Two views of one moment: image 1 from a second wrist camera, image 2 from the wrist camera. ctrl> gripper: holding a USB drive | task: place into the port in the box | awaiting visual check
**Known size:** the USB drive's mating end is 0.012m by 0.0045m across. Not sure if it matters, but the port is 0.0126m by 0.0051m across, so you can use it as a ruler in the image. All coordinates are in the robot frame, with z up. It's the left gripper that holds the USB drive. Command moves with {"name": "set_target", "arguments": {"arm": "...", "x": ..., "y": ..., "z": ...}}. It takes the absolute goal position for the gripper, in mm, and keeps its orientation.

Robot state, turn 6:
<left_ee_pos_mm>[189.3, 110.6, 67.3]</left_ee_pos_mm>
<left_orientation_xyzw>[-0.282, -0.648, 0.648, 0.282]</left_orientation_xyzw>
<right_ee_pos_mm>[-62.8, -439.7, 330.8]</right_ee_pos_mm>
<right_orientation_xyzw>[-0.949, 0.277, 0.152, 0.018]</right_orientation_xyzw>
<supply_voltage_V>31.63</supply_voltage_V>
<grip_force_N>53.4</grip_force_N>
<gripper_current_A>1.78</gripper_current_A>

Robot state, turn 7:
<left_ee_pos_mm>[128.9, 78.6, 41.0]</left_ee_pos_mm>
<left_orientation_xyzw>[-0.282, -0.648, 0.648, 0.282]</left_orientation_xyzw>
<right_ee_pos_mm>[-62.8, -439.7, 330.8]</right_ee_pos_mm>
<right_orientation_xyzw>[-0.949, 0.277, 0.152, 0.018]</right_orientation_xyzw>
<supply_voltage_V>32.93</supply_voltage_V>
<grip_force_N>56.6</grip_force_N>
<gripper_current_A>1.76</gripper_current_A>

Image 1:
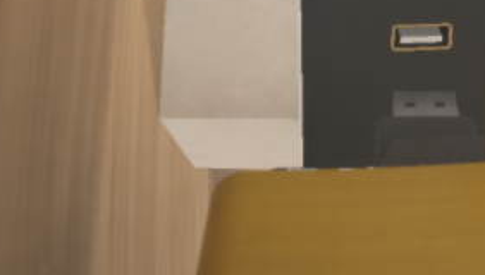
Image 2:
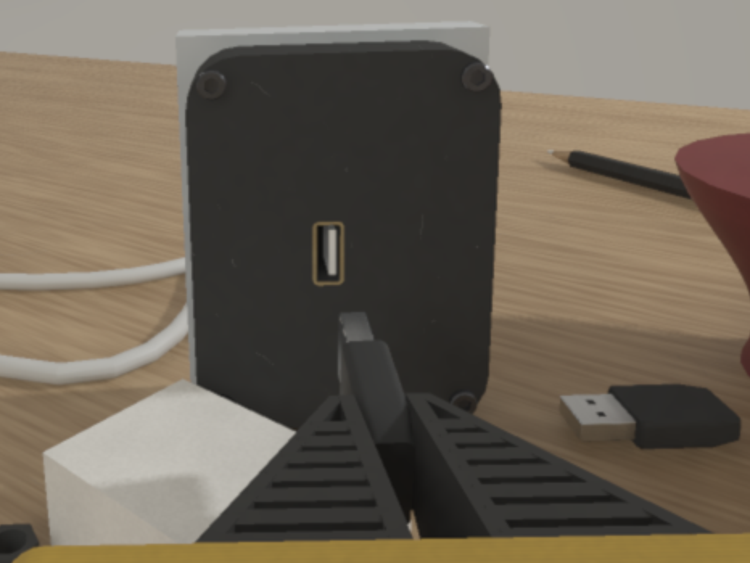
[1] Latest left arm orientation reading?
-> [-0.282, -0.648, 0.648, 0.282]
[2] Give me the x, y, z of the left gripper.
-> [128.9, 78.6, 41.0]
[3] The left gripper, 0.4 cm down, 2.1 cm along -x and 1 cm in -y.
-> {"name": "set_target", "arguments": {"arm": "left", "x": 107.9, "y": 68.6, "z": 37.0}}
